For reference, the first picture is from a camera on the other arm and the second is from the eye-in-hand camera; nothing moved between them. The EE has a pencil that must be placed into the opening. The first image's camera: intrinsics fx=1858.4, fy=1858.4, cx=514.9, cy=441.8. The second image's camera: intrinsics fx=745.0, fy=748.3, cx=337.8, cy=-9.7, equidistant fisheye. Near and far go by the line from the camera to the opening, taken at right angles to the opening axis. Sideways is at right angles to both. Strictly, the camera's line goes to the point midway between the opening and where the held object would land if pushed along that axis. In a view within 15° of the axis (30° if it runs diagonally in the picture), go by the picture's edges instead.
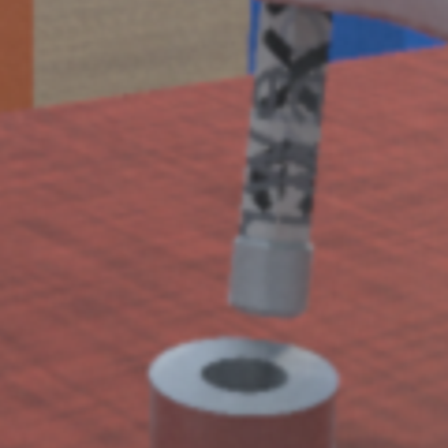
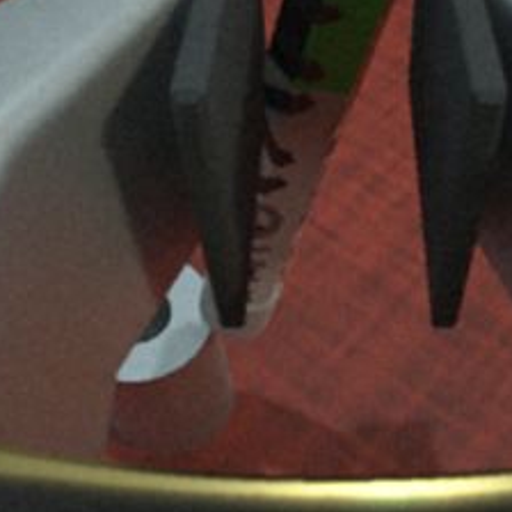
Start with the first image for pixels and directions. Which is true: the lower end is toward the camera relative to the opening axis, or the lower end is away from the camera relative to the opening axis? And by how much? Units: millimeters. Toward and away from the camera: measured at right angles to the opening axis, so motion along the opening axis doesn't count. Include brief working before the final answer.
The first image: lower end at (267, 313), opening at (244, 374)
The second image: lower end at (233, 311), opening at (136, 313)
Let g be the gap along the axis, d the offset away from the first image's camera, and s the offset to the right in the first image
s ≈ 2.3 mm
In the first image it looks 7.6 mm out along the axis: 0.91 g + 0.41 d = 7.6
In the second image it looks 12.3 mm across the axis (right is positive): 0.95 d - 0.31 s = 12.3
Solving: g = 2.2 mm, d = 13.7 mm
Final answer: 13.7 mm away
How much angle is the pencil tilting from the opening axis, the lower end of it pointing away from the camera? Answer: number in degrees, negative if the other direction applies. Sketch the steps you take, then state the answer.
If it were straight, the pencil would be seen about 68° from end-on
It's seen about 83° from end-on
Its top leans 83 - 68 = 15° away from the camera, so its lower end points toward the camera
Final answer: -15
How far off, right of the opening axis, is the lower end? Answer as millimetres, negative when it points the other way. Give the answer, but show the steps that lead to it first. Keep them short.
Lower end at (267, 313), opening at (244, 374)
Gap along the axis ≈ 2.2 mm
Pushed straight in, it lands at (266, 330)
Its miss has a component of 19.6 px right
Scale that way ≈ 8.46 px/mm
Offset = 19.6 / 8.46 = 2.3 mm
Final answer: +2.3
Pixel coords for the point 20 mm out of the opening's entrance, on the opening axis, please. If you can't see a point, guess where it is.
(251, 211)
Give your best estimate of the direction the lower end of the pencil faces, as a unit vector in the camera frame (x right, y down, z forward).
[-0.12, 0.98, 0.17]
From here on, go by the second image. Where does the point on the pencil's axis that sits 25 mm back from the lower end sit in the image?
(271, 199)
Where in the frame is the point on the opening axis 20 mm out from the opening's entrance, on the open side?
(103, 224)
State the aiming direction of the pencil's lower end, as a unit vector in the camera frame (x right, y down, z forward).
[-0.27, 0.80, 0.54]
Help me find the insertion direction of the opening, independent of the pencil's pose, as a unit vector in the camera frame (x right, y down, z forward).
[0.00, 0.83, 0.56]
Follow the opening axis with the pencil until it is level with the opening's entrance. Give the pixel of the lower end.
(235, 319)
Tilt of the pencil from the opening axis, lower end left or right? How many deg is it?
14° left
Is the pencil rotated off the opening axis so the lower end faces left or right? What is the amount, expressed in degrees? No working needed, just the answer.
14° left
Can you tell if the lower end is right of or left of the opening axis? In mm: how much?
12.9 mm right
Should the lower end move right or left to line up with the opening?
Left
